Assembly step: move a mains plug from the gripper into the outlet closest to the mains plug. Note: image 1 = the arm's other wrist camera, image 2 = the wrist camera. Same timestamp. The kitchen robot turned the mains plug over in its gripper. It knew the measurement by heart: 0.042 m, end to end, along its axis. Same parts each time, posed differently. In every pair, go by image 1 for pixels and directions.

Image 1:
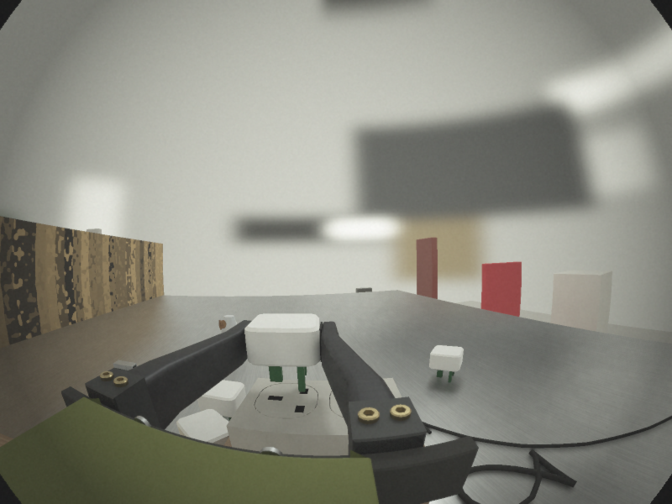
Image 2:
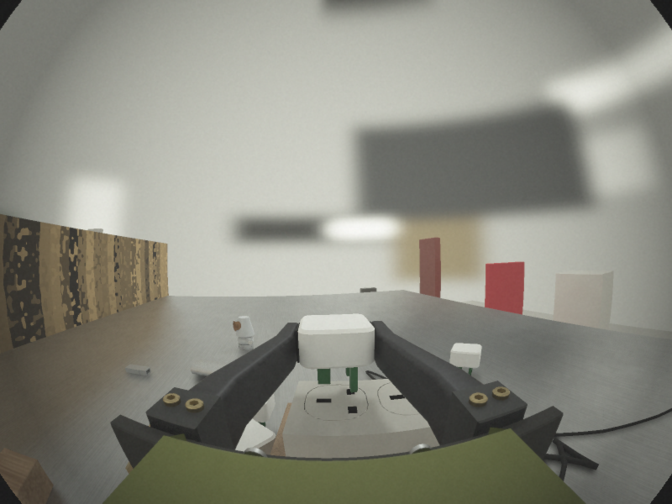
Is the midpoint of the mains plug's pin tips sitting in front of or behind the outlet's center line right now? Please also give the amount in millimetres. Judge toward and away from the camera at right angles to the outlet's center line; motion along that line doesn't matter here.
Behind, 8 mm

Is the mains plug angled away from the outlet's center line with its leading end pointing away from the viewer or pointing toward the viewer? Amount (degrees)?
Away, 0.6°

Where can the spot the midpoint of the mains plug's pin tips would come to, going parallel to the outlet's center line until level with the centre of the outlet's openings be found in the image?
(289, 392)

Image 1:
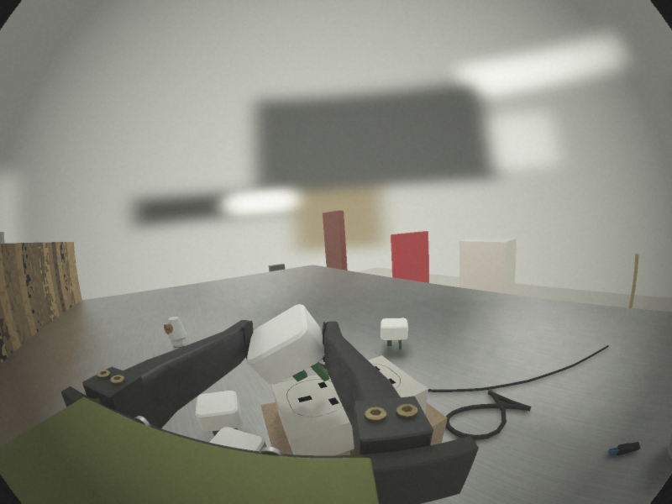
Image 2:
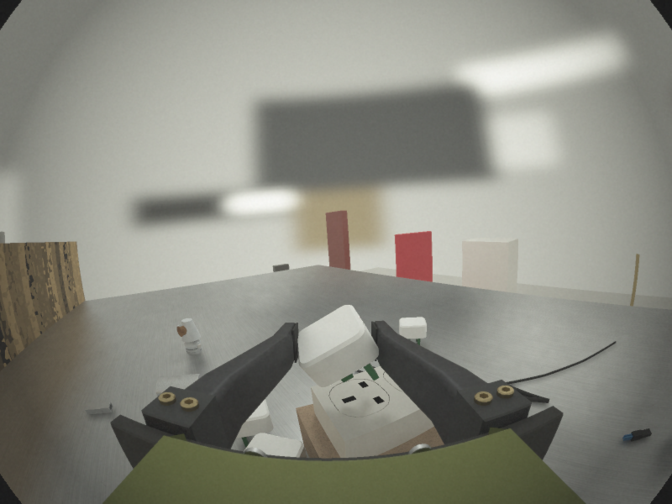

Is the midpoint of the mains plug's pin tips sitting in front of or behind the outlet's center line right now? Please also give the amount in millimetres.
0 mm

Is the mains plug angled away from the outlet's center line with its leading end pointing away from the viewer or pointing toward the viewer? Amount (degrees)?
Away, 9.6°

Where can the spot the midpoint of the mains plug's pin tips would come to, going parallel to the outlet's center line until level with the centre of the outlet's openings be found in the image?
(315, 396)
